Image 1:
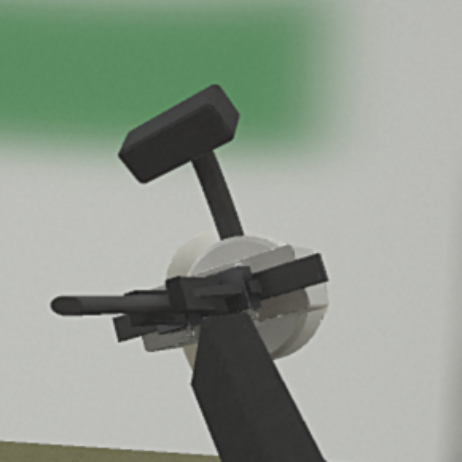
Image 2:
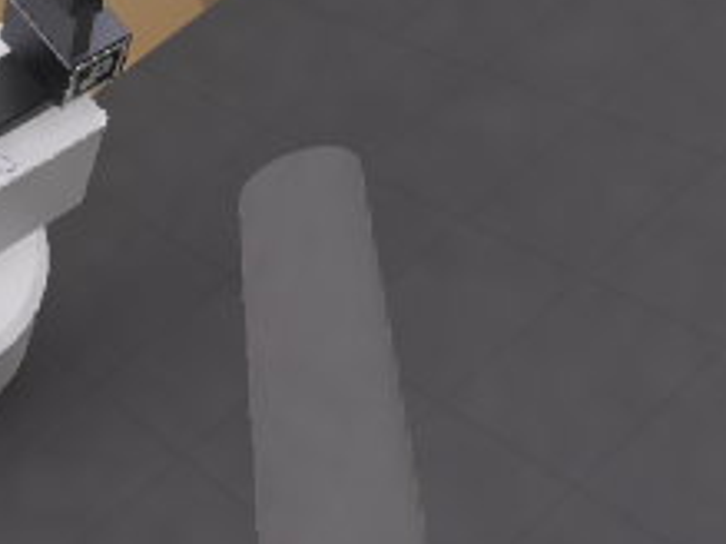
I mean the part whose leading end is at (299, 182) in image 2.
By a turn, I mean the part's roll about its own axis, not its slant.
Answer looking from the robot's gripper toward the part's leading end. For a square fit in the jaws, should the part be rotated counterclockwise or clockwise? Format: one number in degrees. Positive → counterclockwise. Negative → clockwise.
-19.0
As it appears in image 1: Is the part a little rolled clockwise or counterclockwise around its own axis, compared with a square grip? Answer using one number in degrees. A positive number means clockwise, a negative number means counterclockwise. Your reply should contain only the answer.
19.0
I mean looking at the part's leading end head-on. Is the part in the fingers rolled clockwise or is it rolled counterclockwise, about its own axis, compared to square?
clockwise
